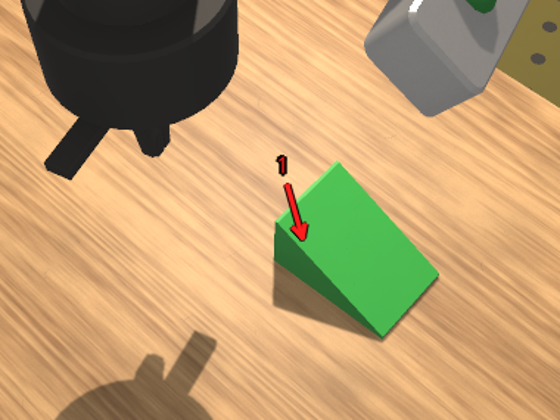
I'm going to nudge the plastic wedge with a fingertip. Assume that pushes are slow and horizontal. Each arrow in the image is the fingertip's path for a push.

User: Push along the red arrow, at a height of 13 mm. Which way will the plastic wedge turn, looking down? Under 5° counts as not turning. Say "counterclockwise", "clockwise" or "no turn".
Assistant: counterclockwise

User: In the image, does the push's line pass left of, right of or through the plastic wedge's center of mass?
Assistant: Left of it
